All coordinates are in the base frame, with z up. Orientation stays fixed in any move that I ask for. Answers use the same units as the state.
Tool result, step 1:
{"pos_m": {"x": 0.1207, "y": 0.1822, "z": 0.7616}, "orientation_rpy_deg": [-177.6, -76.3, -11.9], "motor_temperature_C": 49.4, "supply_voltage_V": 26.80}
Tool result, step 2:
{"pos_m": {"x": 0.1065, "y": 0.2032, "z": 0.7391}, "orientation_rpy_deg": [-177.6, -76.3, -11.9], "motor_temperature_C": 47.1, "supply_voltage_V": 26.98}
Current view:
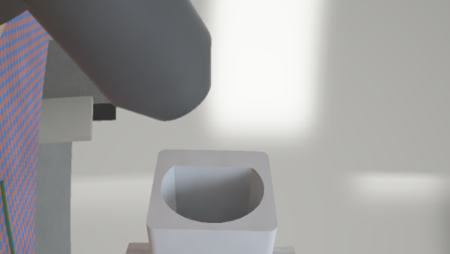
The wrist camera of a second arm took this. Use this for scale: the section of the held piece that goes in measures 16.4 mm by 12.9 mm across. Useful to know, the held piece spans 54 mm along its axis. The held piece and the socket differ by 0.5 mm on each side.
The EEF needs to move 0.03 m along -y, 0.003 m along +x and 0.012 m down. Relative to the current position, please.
{"x": 0.0030, "y": -0.0300, "z": -0.0120}
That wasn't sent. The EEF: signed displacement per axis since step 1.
{"x": -0.0142, "y": 0.0210, "z": -0.0225}
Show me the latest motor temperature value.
47.1 C
